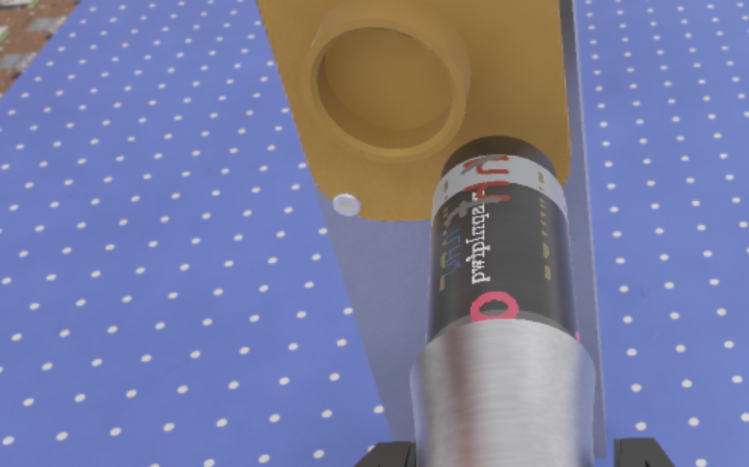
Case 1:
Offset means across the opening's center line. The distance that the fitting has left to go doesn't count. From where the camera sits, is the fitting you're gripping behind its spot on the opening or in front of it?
Behind
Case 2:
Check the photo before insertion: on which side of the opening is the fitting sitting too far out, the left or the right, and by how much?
The right, 21.3 mm
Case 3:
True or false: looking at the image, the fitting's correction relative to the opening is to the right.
False
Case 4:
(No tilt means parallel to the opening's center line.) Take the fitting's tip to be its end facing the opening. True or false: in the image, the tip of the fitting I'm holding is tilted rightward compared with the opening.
False
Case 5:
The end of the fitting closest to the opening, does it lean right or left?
It leans left.
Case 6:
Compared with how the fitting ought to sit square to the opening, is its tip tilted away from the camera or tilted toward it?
Toward it
